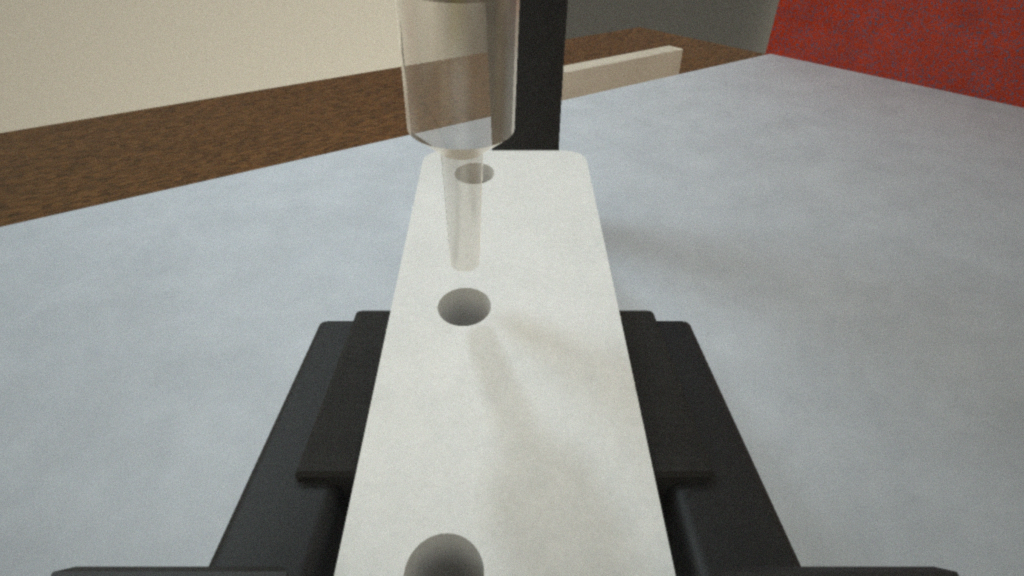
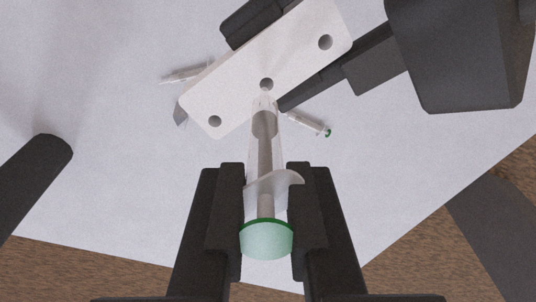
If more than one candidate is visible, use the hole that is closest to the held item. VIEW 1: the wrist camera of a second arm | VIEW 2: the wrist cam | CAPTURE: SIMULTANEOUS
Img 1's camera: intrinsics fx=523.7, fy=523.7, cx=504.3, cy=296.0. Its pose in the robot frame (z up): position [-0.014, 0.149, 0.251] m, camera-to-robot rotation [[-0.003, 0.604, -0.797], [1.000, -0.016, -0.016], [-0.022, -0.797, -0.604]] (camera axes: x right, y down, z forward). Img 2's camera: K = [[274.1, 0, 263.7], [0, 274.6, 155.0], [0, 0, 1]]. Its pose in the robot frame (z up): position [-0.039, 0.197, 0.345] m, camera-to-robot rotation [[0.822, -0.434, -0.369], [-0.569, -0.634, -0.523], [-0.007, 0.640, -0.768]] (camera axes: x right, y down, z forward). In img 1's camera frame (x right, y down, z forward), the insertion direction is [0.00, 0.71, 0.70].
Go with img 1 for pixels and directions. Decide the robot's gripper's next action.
Swing the held item's rear end 2.1° left and 4.6° toward the camera, pivoting on its tip. Move the held item 2 mm toward the camera. Then slide it straight in.
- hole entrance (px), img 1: x=464, y=306
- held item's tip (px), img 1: x=464, y=262
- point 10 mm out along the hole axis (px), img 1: x=460, y=255
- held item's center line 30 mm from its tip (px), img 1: x=458, y=39
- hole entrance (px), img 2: x=266, y=84
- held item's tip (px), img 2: x=264, y=90
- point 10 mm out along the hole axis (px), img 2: x=268, y=91
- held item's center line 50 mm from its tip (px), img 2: x=264, y=141
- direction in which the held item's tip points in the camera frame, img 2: [0.00, -0.59, 0.81]
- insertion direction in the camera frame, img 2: [-0.09, -0.56, 0.82]
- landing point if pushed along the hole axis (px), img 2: x=263, y=86
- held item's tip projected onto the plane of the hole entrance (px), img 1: x=467, y=296

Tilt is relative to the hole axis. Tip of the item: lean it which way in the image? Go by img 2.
Left

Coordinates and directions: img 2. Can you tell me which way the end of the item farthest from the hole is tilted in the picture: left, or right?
Left
